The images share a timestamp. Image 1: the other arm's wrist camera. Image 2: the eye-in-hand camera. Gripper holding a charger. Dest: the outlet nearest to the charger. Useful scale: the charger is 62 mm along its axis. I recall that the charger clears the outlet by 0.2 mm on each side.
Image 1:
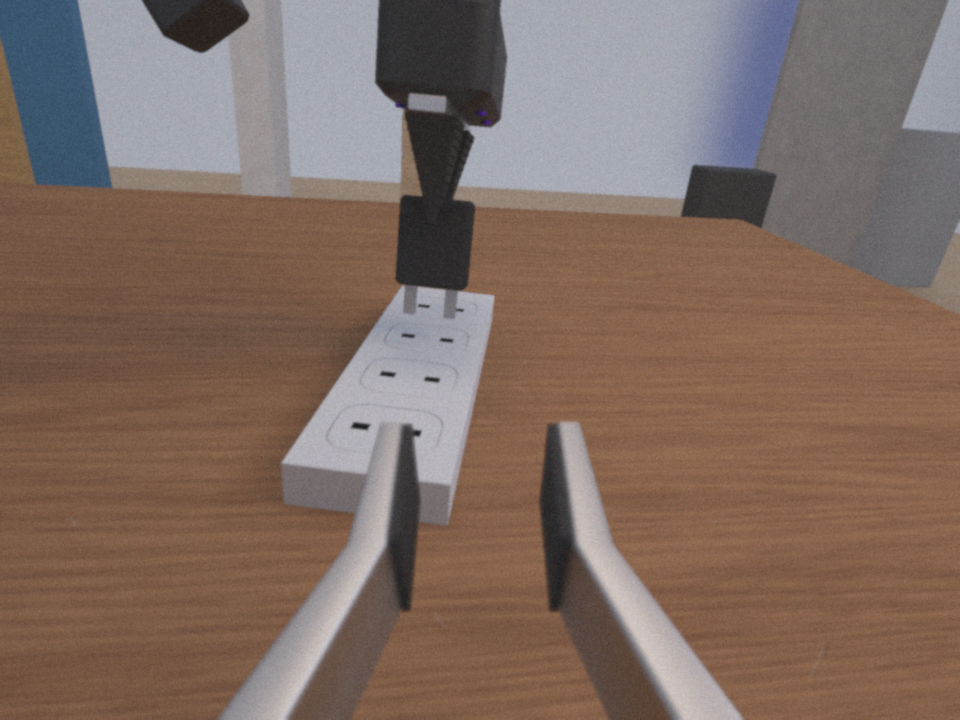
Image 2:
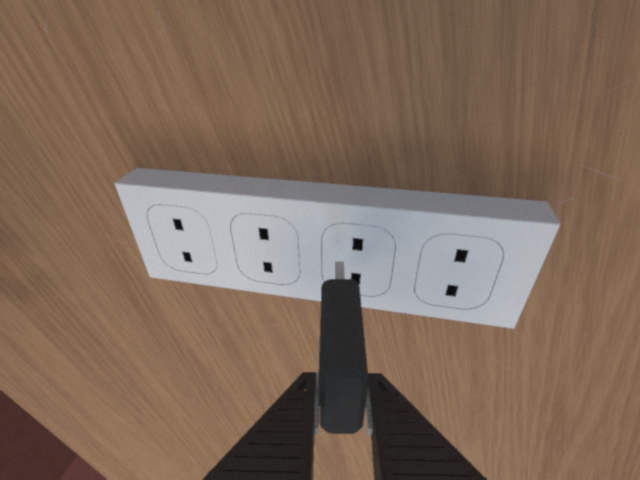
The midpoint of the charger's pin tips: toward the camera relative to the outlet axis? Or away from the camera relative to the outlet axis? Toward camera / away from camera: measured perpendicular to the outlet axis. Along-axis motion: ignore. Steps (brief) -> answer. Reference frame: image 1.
Image 1: tip at (429, 315), outlet at (427, 337)
Image 2: tip at (338, 283), outlet at (356, 262)
Let g be the gap along the axis, d the offset away from image 1's camera, and s the offset to the right in image 1
s ≈ 0.5 mm
In image 1 it looks 12.1 mm out along the axis: 0.91 g + 0.41 d = 12.1
In image 2 it looks -6.2 mm across the axis (right is positive): 0.96 d + 0.26 s = -6.2
Solving: g = 16.3 mm, d = -6.6 mm
=> toward

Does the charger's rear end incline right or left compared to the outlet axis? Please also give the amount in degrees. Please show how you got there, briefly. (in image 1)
Tip at (429, 315)
30 mm back along its center line: (433, 260)
If it were straight, that would be at (431, 262)
The difference has a component of 1.7 px right
At about 1.91 px/mm, that's 1.7 / 1.91 = 0.9 mm
Its rear end leans asin(0.9 / 30) = 2° that way, so its tip points left
=> 2° right

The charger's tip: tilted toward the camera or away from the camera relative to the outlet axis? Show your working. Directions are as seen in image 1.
If it were straight, the charger would be seen about 68° from end-on
It's seen about 78° from end-on
Its rear end leans 78 - 68 = 10° away from the camera, so its tip points toward the camera
=> toward
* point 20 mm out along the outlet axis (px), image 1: (429, 304)
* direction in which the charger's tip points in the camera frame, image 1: [-0.10, 0.96, 0.27]
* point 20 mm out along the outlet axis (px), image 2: (351, 288)
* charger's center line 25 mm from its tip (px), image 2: (340, 324)
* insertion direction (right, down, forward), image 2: [0.21, -0.57, 0.80]
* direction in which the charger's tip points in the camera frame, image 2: [0.02, -0.58, 0.82]
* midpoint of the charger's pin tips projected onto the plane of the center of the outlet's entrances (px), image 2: (344, 262)
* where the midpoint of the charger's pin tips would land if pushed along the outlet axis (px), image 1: (427, 342)
